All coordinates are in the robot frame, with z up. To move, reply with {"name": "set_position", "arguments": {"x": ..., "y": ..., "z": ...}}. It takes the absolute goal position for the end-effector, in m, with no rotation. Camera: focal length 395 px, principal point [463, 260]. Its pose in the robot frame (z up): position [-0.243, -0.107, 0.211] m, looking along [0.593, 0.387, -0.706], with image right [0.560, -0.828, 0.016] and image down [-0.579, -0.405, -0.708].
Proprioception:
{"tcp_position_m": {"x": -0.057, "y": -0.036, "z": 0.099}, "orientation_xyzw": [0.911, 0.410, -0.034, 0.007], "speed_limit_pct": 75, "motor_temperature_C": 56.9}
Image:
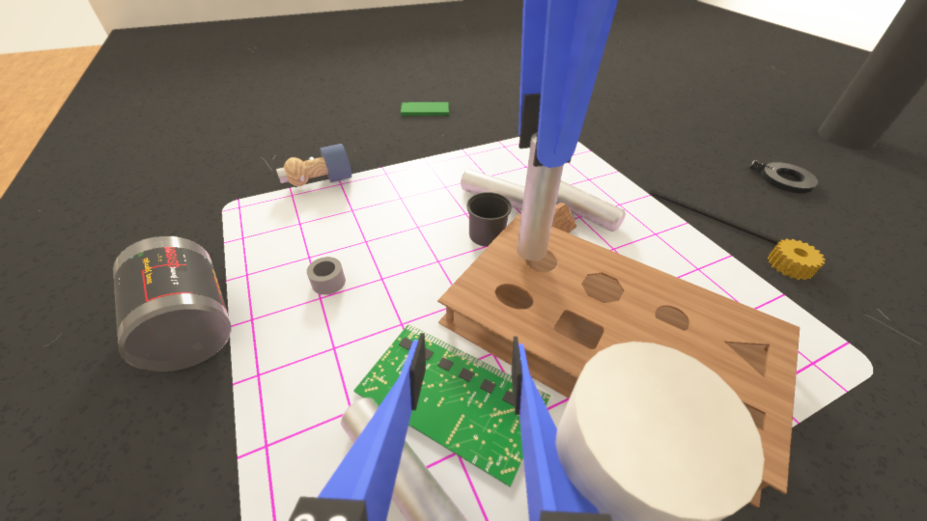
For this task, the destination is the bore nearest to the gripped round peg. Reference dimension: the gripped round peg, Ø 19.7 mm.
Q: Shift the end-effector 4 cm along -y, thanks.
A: {"name": "set_position", "arguments": {"x": -0.057, "y": -0.076, "z": 0.099}}
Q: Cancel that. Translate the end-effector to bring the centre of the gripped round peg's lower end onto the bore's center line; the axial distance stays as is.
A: {"name": "set_position", "arguments": {"x": -0.053, "y": -0.043, "z": 0.099}}
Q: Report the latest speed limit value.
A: 75%
